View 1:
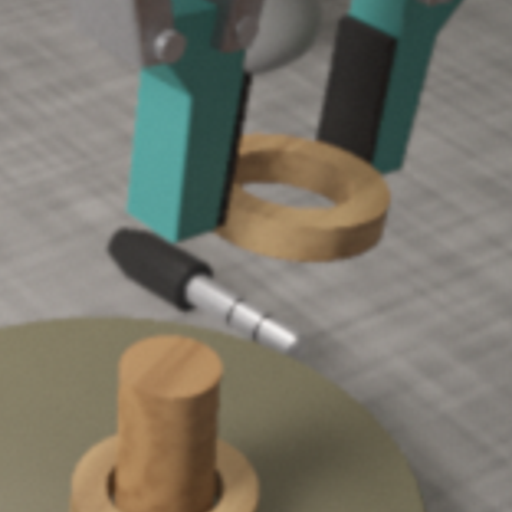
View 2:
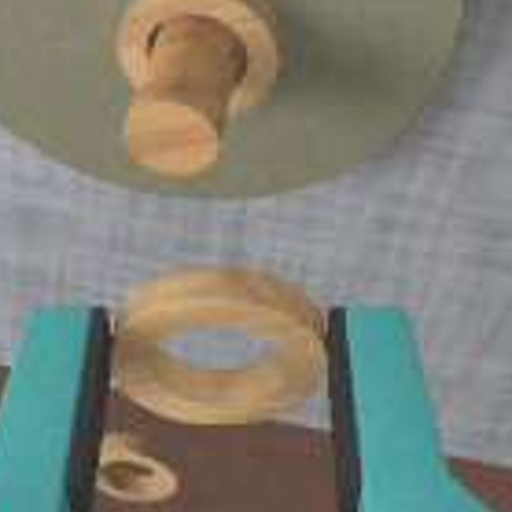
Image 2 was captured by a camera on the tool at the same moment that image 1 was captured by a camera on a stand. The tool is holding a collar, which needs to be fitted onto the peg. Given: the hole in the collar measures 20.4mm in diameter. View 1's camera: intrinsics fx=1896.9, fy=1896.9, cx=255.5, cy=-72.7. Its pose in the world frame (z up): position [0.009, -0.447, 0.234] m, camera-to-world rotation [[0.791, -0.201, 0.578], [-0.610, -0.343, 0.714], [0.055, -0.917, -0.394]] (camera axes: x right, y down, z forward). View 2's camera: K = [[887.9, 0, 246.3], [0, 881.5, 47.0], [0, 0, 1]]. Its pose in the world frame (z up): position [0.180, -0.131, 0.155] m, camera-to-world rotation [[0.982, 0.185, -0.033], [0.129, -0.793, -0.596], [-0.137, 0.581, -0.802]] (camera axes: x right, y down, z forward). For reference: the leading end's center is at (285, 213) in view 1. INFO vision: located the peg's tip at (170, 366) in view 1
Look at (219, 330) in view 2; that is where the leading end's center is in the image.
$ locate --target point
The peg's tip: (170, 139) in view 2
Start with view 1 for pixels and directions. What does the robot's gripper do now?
Swing the collar's back end 6° left and 5° towards the camera, pivoting on its leading end. Move the collar 17.3 mm left and 1.8 mm towards the camera. Then slide it straight on.
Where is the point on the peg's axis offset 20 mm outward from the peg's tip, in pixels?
(175, 264)
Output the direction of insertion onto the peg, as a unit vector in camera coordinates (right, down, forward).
[-0.05, 0.92, 0.39]
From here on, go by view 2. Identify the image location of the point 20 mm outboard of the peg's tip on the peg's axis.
(144, 224)
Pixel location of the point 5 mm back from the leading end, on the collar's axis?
(219, 359)
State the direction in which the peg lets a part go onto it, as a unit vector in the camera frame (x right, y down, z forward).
[0.14, -0.58, 0.80]
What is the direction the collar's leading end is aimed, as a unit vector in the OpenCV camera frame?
[0.00, -0.61, 0.80]
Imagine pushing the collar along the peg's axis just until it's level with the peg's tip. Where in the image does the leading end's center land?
(246, 193)
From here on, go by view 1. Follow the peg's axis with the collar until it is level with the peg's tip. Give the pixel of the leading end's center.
(274, 365)
